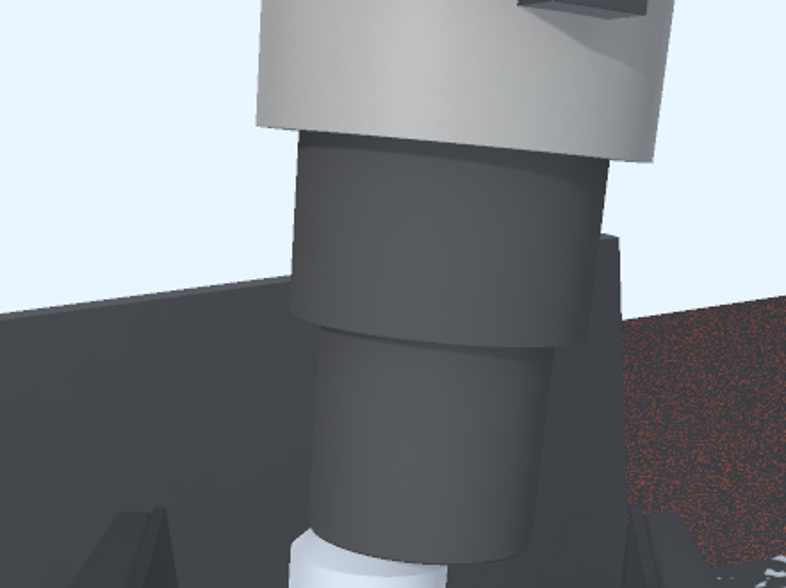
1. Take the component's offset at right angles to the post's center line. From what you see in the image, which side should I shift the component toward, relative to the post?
The left
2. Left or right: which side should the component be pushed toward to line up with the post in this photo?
left
